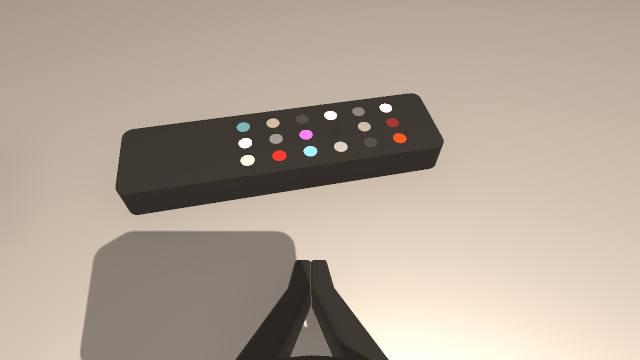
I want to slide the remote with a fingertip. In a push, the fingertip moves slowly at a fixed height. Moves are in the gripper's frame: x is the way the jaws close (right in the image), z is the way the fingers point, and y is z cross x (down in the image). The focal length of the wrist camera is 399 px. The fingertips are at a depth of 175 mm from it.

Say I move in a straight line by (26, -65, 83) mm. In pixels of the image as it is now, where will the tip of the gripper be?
(352, 108)

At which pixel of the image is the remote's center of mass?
(284, 149)

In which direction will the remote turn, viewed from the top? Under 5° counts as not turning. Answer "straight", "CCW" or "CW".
CCW

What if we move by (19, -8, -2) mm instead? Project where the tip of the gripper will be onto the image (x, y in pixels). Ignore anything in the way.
(354, 254)

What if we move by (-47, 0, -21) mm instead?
(189, 296)

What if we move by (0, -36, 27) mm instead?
(310, 177)
